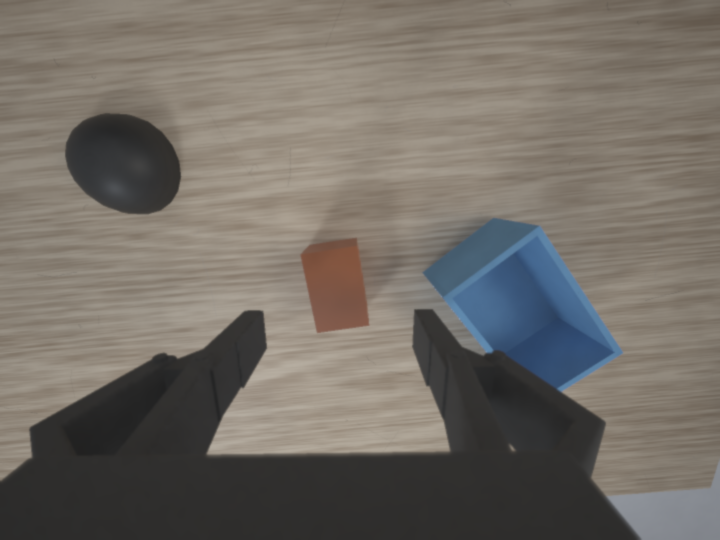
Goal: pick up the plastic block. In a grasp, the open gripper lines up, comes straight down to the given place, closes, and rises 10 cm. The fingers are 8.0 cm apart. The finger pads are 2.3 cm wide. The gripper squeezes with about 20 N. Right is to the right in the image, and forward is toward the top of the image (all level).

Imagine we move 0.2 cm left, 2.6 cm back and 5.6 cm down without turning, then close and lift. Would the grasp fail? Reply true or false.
false
